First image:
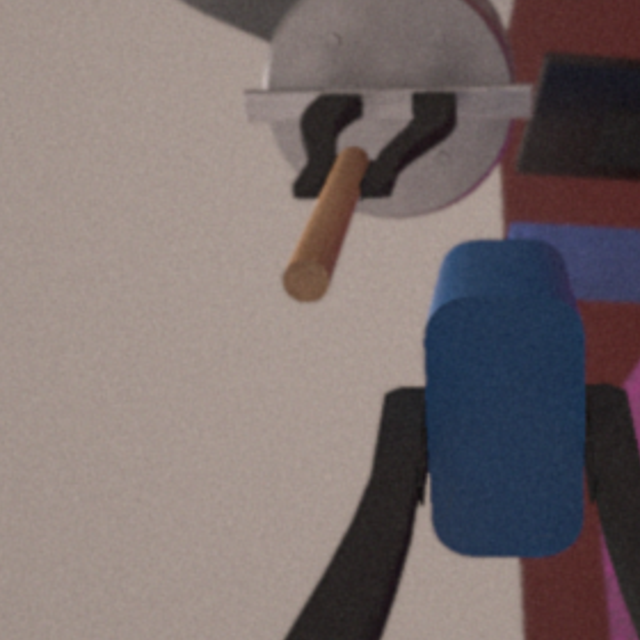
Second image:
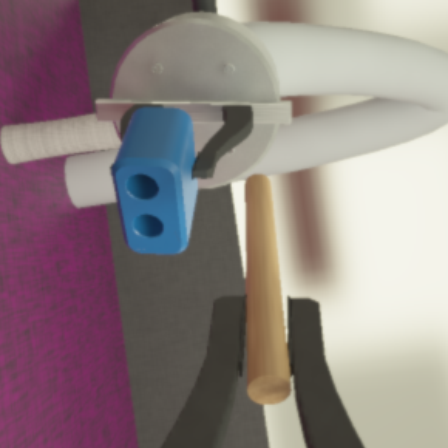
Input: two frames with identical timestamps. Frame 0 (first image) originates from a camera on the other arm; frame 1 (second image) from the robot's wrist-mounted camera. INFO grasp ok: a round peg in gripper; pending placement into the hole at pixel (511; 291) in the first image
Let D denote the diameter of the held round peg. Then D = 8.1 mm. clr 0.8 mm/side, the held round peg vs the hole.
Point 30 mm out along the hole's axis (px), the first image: x=509, y=246
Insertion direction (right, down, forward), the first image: [-0.02, 0.26, -0.97]
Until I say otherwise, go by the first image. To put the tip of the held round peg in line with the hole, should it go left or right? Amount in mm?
Right, 33.3 mm
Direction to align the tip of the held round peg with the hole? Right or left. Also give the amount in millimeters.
Right, 33.3 mm
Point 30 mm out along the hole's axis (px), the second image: x=120, y=256
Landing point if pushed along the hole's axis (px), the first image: x=305, y=282
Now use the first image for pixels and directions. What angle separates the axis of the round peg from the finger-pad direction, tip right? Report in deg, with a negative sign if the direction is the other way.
3
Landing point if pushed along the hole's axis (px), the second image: x=257, y=184
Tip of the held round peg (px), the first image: x=305, y=281
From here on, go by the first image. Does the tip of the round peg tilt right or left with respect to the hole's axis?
Right
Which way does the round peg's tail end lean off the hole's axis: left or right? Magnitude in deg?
Left, 5°
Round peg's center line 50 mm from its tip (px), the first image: x=341, y=191
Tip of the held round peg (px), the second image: x=257, y=185
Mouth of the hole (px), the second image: x=141, y=187
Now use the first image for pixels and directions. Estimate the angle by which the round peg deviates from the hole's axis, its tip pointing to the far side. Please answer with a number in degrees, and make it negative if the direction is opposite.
5
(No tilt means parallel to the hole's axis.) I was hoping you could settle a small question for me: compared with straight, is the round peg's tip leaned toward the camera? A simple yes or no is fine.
No
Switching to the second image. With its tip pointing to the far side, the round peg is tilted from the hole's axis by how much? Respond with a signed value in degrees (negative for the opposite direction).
7
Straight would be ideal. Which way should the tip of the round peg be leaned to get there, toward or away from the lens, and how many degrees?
Toward the lens, 7°
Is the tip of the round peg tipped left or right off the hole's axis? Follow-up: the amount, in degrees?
Left, 2°
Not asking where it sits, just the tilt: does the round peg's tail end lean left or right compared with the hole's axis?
Right
